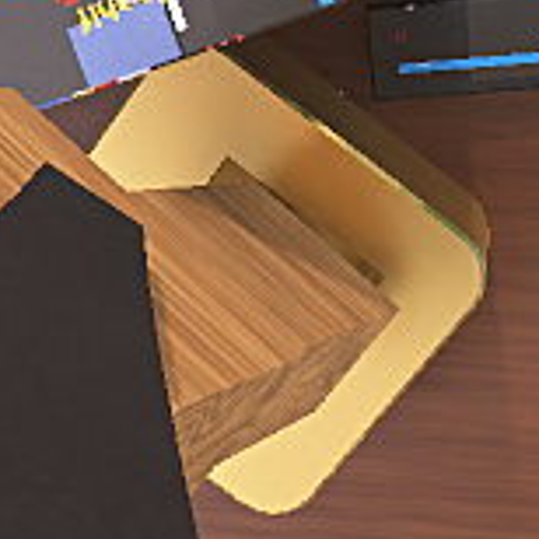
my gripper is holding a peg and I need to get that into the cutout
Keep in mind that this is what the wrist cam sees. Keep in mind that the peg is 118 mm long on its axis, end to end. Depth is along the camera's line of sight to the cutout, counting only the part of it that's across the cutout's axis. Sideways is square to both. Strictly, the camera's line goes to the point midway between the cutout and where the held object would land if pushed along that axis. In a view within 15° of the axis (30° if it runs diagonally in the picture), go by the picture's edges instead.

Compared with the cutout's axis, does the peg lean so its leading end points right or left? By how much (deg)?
right, 15°

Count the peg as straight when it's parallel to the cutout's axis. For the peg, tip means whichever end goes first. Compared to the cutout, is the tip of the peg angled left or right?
Right.

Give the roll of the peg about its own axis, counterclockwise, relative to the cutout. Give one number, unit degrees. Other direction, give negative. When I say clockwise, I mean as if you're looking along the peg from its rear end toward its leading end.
0

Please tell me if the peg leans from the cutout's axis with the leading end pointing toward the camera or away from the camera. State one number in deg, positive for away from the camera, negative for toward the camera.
5

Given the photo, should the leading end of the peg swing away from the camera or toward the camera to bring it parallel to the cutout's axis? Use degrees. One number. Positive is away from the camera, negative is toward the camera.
-5

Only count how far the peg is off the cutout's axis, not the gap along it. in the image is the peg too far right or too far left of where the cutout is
too far right

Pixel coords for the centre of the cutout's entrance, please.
x=264, y=270

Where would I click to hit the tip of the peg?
x=285, y=297

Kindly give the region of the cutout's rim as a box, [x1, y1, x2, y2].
[145, 155, 385, 381]

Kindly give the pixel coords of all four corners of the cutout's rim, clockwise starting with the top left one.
x=227, y=155, x=385, y=276, x=299, y=381, x=145, y=265

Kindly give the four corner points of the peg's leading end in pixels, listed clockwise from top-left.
x=256, y=181, x=400, y=308, x=315, y=411, x=176, y=285

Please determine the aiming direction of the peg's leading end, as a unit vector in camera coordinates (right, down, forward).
[0.32, -0.12, 0.94]

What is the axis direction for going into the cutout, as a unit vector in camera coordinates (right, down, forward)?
[0.12, -0.31, 0.94]

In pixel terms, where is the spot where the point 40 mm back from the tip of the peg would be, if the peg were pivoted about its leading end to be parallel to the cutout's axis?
x=247, y=379

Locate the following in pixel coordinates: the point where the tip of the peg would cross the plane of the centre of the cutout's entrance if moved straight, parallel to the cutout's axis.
x=291, y=284

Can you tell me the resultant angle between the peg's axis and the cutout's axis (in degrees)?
16°
